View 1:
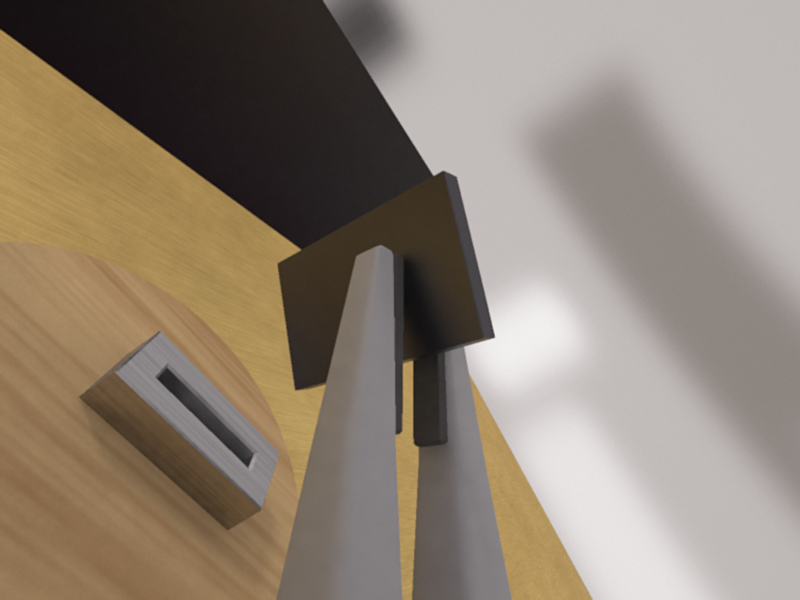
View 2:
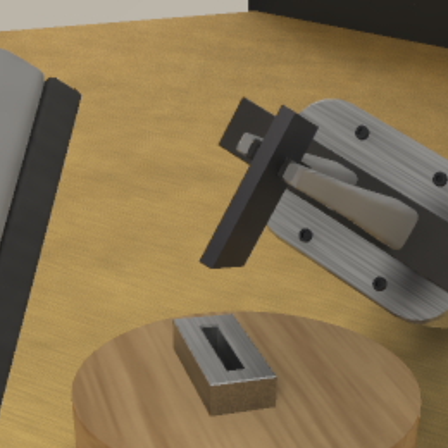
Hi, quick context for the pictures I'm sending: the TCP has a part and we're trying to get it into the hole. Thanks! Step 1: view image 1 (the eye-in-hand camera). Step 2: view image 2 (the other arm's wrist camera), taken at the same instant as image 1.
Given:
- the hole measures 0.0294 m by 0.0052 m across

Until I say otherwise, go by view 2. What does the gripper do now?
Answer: Tilt the part's tail end 26 degrees left and 10 degrees to the near side, pivoting on its tip. Roll it 39 degrees counterclockwise, as seen from its tail end. Shift the part 6.9 mm to the far side. Then push it straight in.
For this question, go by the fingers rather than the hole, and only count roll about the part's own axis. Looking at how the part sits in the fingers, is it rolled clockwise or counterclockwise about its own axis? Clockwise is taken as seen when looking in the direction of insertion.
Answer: counterclockwise
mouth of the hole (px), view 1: (210, 417)
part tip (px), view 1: (292, 325)
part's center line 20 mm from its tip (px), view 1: (356, 298)
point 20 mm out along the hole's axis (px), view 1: (277, 373)
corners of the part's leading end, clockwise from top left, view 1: (276, 263), (291, 265), (309, 389), (294, 390)
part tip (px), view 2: (222, 264)
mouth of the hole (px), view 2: (222, 346)
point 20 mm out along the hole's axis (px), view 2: (223, 284)
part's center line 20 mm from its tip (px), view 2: (256, 201)
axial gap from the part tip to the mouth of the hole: 29.0 mm
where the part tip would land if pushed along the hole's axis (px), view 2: (221, 356)
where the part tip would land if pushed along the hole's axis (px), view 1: (194, 392)
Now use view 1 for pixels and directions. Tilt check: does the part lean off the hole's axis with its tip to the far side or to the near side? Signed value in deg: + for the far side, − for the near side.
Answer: 27
